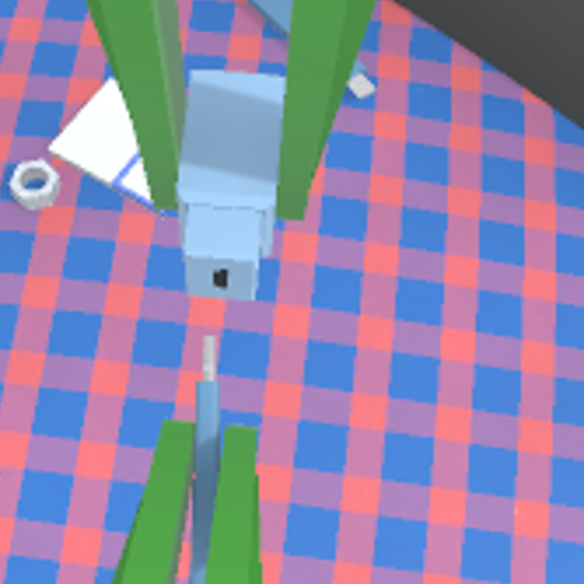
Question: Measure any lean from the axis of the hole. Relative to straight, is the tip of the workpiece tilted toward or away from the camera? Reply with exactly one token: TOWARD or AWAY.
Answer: TOWARD

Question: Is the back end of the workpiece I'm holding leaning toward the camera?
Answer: No.

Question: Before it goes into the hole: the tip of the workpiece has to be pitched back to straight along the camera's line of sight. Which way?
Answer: Away from the lens

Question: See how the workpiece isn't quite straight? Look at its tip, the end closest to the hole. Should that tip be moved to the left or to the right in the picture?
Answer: Right

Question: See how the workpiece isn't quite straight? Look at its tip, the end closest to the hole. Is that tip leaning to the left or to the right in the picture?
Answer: Left

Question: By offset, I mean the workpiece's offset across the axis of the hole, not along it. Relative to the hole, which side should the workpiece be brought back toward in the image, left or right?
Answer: Right

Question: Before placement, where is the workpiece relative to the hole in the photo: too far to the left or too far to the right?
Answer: It's too far to the left.

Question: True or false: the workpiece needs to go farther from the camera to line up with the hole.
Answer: False

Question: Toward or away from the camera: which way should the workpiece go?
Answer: Toward the camera

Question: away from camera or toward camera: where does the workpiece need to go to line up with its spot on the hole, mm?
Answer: toward camera, 3 mm
